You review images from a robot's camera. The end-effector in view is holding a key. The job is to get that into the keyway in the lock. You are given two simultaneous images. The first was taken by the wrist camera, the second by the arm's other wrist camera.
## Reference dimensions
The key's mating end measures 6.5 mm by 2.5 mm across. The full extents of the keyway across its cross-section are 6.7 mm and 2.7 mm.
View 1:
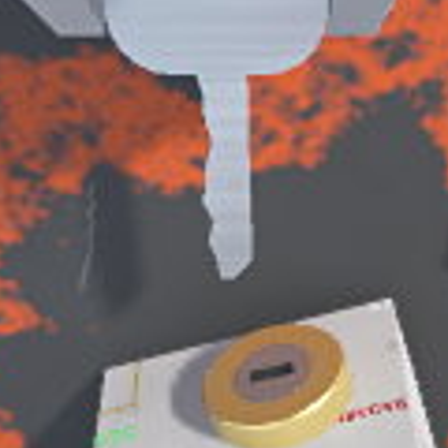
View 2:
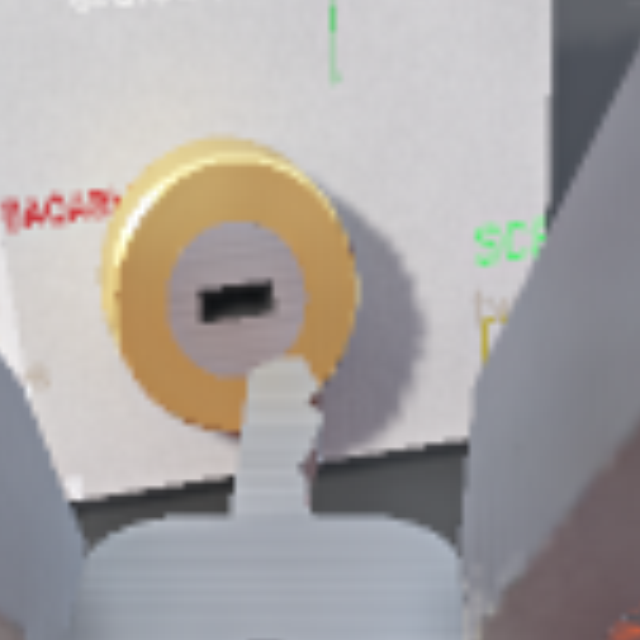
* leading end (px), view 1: x=228, y=272
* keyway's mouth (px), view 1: x=272, y=372
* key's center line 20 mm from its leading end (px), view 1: x=222, y=139
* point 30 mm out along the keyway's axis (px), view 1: x=204, y=208
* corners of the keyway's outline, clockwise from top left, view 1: x=250, y=371, x=293, y=361, x=294, y=373, x=250, y=383
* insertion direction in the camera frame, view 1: [0.28, 0.71, 0.65]
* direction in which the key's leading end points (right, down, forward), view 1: [0.00, 0.74, 0.67]
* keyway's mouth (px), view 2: x=236, y=301
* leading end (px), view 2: x=293, y=373
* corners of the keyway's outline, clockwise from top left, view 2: x=197, y=290, x=272, y=279, x=275, y=313, x=200, y=323
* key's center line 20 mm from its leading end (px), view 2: x=283, y=481
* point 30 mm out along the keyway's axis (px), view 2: x=325, y=434
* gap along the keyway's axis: 20.1 mm
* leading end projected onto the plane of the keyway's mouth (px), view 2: x=235, y=289
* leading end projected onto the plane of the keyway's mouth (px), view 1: x=272, y=376
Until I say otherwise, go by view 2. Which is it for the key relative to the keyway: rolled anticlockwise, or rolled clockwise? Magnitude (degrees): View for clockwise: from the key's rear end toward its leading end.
clockwise, 2°
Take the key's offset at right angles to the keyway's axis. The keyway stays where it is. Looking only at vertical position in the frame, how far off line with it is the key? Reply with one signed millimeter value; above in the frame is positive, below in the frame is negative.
+1.0 mm
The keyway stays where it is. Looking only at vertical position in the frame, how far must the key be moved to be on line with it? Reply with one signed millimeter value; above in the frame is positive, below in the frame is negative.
-1.0 mm
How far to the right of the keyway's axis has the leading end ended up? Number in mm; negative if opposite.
0.0
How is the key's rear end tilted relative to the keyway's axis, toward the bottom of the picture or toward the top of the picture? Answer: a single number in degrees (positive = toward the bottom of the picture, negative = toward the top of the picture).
+1
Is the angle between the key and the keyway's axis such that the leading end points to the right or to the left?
right
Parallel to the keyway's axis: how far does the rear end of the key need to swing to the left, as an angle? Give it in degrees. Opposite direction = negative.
-16
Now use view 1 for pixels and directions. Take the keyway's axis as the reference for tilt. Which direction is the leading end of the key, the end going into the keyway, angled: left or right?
left
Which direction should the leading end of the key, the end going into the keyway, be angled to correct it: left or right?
right
